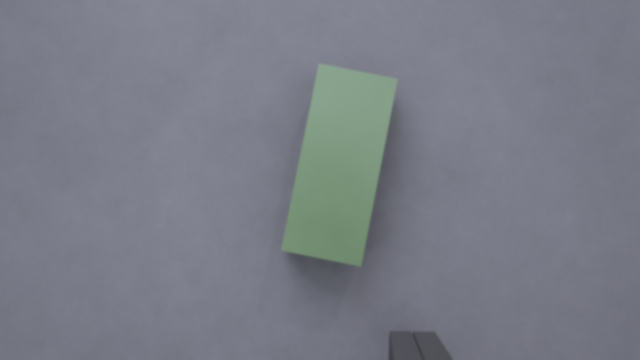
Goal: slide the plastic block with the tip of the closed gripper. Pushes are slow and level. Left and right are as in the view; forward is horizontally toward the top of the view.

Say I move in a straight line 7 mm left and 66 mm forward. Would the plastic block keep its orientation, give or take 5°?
No
